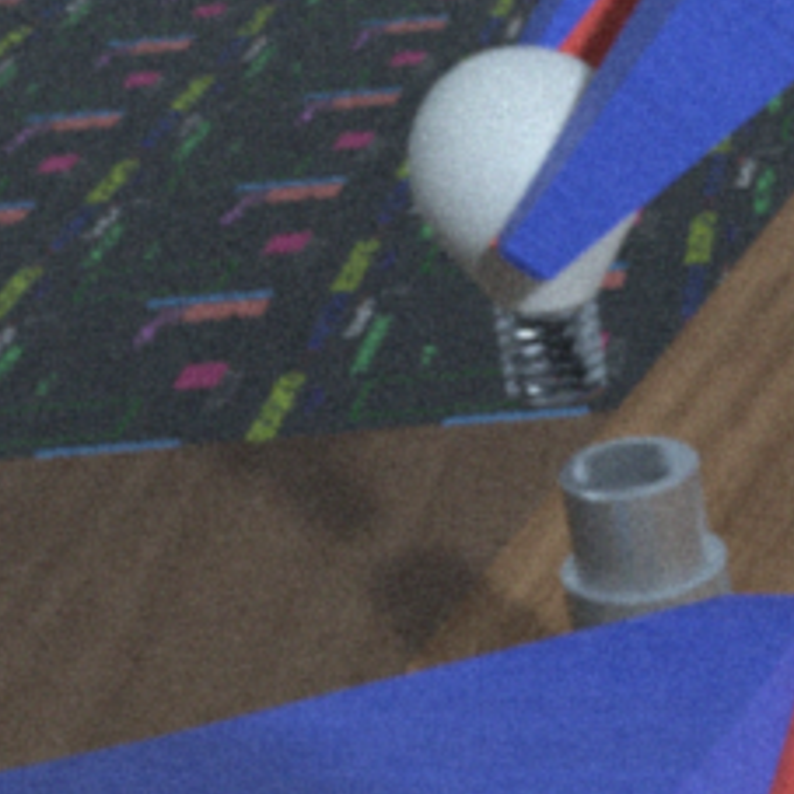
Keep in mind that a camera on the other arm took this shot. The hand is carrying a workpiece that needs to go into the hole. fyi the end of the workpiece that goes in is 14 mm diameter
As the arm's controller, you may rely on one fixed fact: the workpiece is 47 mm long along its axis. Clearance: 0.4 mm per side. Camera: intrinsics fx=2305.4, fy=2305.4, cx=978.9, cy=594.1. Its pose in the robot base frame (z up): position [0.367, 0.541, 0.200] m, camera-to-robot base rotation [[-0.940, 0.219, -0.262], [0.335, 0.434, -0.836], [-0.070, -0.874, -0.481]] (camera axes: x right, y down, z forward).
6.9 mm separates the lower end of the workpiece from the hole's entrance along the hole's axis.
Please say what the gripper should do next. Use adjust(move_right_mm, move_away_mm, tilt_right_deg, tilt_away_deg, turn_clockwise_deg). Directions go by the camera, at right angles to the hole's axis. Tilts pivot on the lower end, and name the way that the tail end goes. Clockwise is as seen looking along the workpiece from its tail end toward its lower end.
adjust(7.9, -13.4, -2, -1, 0)
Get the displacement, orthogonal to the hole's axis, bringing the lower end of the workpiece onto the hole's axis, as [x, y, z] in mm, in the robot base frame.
[-6.1, 14.3, 0.0]
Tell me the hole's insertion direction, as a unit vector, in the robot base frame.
[0.00, 0.00, -1.00]
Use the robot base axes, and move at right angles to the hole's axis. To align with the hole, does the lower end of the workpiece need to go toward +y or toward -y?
+y
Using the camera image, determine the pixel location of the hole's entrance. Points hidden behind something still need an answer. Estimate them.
(628, 465)
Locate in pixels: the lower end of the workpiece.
(557, 389)
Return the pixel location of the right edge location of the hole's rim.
(682, 457)
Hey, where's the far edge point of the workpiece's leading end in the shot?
(554, 372)
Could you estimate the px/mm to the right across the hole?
7.4
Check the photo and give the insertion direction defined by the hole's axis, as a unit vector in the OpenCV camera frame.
[0.07, 0.87, 0.48]
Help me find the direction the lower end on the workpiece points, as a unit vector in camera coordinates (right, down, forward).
[0.04, 0.89, 0.46]
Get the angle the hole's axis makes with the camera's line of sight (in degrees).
65 deg
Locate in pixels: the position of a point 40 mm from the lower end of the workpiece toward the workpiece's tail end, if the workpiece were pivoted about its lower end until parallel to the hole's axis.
(508, 108)
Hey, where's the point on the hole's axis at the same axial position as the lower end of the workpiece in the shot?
(621, 419)
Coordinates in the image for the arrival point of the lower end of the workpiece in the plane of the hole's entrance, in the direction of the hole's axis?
(565, 434)
